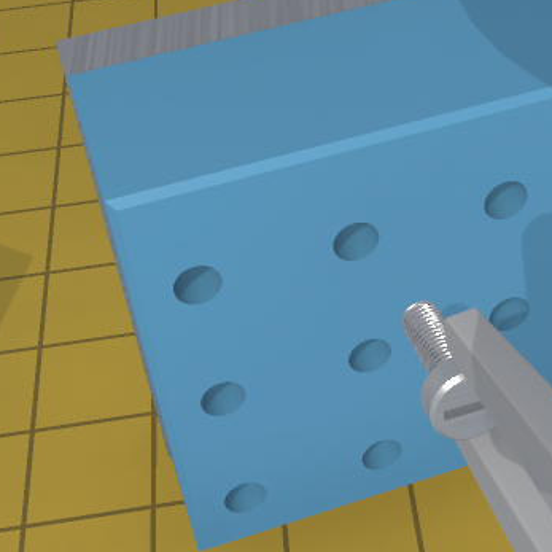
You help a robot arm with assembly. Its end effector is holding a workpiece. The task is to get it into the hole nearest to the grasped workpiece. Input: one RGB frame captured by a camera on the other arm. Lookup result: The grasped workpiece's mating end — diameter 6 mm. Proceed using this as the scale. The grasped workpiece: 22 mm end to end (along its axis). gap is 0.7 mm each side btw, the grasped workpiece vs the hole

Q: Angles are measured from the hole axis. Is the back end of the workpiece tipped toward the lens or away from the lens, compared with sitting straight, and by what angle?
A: Toward the lens, 8°
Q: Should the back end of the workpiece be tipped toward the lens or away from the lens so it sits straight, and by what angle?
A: Away from the lens, 8°
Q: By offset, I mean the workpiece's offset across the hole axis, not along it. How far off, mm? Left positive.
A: -3.3 mm
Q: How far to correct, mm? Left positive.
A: 3.3 mm
